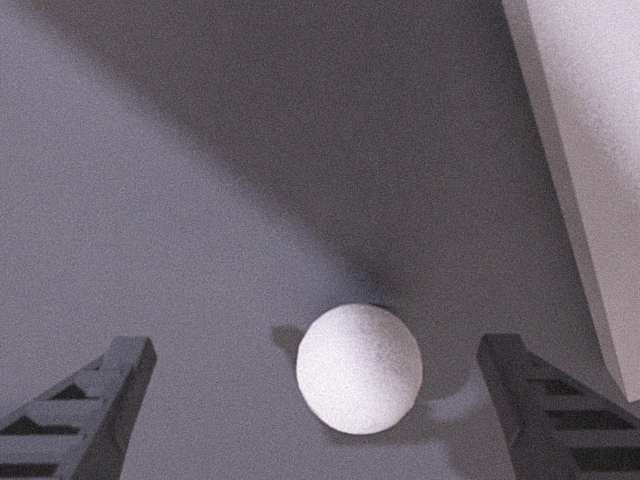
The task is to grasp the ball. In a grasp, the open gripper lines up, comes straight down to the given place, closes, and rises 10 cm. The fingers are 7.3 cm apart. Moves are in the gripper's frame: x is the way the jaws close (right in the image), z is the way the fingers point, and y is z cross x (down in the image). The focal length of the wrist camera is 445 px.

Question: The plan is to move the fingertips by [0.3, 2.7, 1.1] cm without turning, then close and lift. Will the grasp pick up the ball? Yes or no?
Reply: Yes

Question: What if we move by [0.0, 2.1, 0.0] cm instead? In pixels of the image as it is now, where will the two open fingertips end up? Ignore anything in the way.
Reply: [174, 402] and [460, 400]

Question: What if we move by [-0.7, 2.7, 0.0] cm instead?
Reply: [149, 415] and [428, 412]

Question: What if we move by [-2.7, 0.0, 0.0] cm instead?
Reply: [33, 348] and [357, 345]
